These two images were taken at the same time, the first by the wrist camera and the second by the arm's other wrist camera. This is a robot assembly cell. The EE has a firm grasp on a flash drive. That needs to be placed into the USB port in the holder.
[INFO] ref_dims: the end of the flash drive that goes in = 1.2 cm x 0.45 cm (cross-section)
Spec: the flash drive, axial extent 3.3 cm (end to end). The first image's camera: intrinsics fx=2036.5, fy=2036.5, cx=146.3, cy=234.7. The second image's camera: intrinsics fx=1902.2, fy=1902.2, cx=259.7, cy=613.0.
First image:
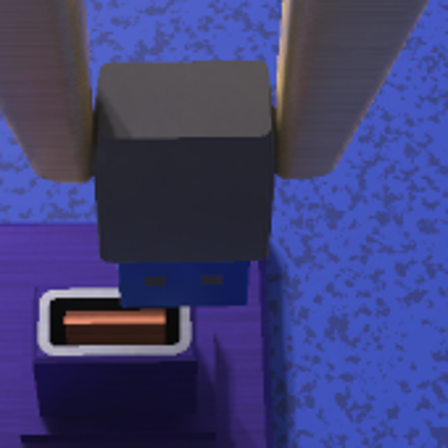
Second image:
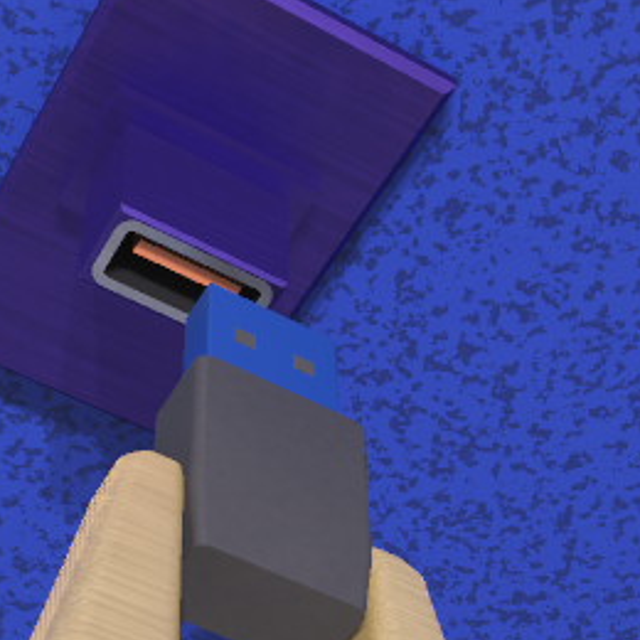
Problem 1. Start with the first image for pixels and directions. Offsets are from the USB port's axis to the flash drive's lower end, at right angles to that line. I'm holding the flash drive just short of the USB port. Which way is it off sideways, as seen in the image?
Right.
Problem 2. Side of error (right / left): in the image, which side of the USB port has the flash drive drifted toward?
Right
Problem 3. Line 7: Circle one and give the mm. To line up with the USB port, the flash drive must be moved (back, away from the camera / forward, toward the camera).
Forward, toward the camera, 1.5 mm
